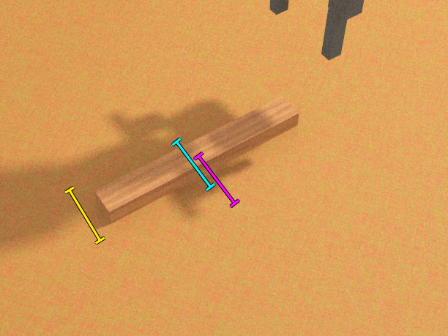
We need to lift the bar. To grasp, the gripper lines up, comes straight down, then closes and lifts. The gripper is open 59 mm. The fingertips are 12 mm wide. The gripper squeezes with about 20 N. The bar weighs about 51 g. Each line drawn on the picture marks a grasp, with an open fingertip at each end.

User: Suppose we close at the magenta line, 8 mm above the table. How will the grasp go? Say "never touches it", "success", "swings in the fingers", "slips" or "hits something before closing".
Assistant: hits something before closing
